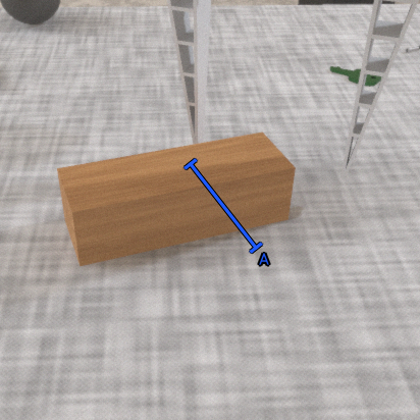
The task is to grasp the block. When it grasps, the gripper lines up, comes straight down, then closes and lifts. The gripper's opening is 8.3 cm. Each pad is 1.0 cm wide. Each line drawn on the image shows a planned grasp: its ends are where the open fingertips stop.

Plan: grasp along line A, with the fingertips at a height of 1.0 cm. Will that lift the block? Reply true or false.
true
